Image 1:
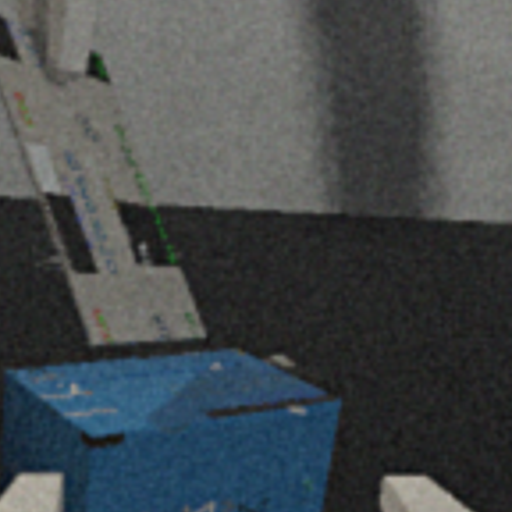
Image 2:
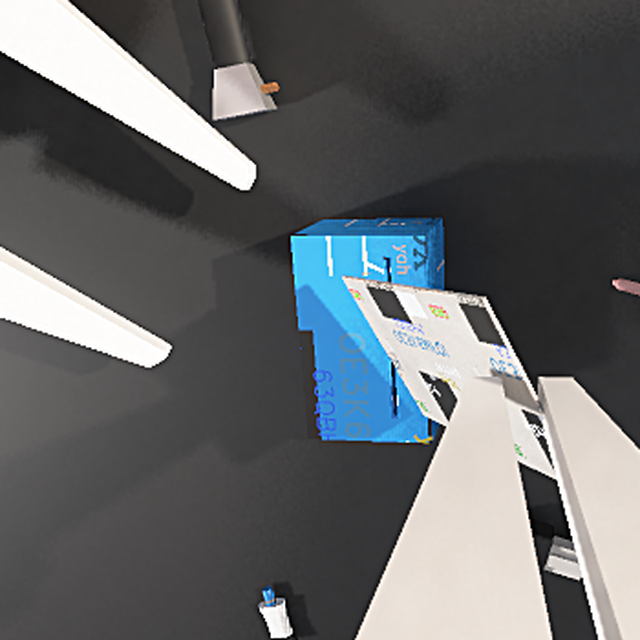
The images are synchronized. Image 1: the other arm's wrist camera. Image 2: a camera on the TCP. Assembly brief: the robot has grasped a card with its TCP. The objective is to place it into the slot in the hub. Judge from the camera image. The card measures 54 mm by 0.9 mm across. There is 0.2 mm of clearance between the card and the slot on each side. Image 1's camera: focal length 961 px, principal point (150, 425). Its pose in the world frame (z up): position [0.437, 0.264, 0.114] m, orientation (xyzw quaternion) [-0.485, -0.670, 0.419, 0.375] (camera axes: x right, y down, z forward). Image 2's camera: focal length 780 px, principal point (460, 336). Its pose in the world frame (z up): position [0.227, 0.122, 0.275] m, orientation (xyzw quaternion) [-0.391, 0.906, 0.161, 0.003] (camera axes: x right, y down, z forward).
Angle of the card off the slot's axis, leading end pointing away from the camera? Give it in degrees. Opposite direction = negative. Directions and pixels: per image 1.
-28
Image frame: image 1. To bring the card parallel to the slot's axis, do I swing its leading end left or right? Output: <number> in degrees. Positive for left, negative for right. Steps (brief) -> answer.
Leading end at (154, 340)
50 mm back along its center line: (86, 158)
If it were straight, that would be at (175, 133)
The difference has a component of 89.5 px left
At about 4.12 px/mm, that's 89.5 / 4.12 = 21.7 mm
Its tail end leans asin(21.7 / 50) = 26° that way, so its leading end points right
Final answer: 26
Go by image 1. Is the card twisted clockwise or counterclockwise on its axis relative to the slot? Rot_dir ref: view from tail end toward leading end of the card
Counterclockwise
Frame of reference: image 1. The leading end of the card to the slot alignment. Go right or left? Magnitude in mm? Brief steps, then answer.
Leading end at (154, 340), slot at (150, 373)
Gap along the axis ≈ 8.8 mm
Pushed straight in, it lands at (150, 374)
Its miss has a component of 0.3 px right
Scale that way ≈ 3.95 px/mm
Offset = 0.3 / 3.95 = 0.1 mm
Final answer: 0.1 mm left
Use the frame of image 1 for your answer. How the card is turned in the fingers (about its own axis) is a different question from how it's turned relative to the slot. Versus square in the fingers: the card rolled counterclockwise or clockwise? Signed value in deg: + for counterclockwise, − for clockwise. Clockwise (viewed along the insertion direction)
32
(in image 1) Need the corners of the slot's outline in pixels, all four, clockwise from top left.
(56, 383), (231, 363), (234, 365), (59, 385)
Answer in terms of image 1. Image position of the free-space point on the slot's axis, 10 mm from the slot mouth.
(154, 335)
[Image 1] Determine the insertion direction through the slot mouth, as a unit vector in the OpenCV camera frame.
[-0.10, 0.93, 0.37]
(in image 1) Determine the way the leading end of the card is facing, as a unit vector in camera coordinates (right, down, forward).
[0.34, 0.94, -0.09]
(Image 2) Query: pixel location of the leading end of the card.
(385, 348)
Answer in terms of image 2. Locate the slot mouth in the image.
(391, 339)
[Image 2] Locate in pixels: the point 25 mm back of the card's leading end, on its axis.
(419, 359)
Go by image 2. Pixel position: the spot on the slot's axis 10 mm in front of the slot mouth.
(384, 349)
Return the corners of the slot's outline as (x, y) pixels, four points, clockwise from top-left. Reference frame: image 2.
(385, 260), (389, 260), (397, 414), (393, 414)
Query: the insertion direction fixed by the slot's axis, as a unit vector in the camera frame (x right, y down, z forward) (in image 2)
[0.13, -0.29, 0.95]
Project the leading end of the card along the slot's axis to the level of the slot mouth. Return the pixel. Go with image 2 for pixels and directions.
(391, 339)
